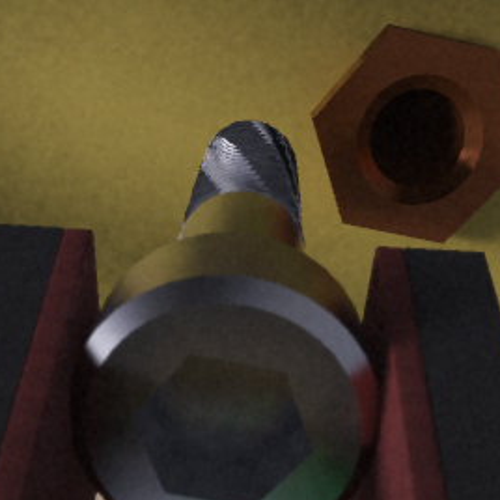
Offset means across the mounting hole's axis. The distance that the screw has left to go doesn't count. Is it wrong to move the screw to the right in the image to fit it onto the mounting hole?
No
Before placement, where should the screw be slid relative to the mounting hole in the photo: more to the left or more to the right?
It should be slid more to the right.
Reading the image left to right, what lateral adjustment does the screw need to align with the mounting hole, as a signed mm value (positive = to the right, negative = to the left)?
+22.7 mm
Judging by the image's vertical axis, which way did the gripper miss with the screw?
Down
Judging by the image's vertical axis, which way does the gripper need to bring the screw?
Up
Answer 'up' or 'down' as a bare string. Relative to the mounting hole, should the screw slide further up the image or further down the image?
up
